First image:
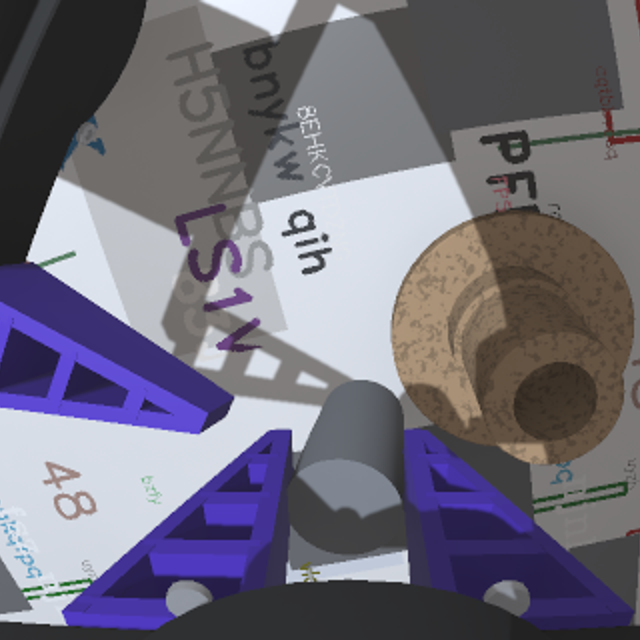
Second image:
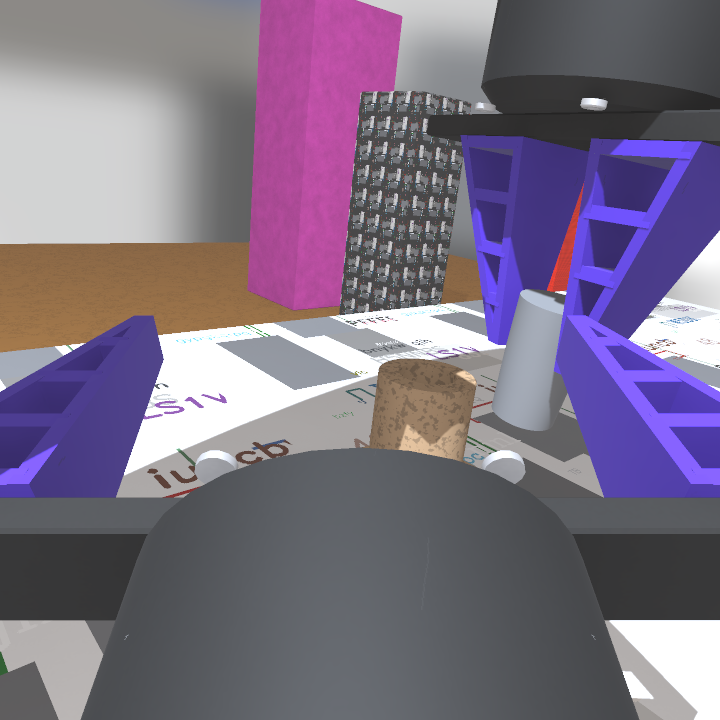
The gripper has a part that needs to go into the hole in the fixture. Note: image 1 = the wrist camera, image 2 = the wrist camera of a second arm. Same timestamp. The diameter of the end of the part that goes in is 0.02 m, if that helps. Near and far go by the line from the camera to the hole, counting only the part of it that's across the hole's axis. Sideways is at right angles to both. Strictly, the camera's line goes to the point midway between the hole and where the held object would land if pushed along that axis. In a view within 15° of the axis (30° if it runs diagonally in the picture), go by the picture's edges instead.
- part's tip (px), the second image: [522, 414]
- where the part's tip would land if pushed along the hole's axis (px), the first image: [362, 407]
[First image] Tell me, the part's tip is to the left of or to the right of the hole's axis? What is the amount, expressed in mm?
left, 42 mm
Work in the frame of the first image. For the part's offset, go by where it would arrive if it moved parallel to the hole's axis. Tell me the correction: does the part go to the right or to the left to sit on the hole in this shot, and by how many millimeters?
To the right, 42 millimeters
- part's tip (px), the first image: [363, 416]
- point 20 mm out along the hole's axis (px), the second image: [435, 319]
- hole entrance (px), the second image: [427, 374]
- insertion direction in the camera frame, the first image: [0.00, -0.55, 0.84]
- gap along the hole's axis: 4 mm
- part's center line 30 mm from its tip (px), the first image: [345, 496]
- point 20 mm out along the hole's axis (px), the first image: [581, 446]
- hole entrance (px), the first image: [556, 402]
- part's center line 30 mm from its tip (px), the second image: [555, 317]
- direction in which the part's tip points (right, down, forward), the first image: [0.12, -0.56, 0.82]
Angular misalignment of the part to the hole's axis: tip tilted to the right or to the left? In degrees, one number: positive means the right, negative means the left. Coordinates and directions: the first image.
7
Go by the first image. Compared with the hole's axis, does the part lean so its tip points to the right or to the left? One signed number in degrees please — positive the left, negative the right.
-7
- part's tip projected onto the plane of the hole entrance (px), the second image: [519, 427]
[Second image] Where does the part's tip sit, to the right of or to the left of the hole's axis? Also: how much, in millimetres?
right, 31 mm
